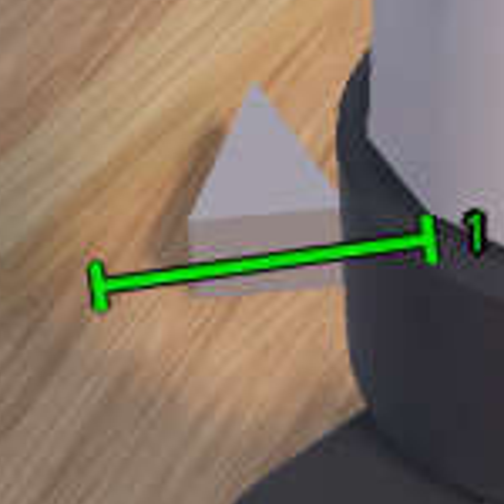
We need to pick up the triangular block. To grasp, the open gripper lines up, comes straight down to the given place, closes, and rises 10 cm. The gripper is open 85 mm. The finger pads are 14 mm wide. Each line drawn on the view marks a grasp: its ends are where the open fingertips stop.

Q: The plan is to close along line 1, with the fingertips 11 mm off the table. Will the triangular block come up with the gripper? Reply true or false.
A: true
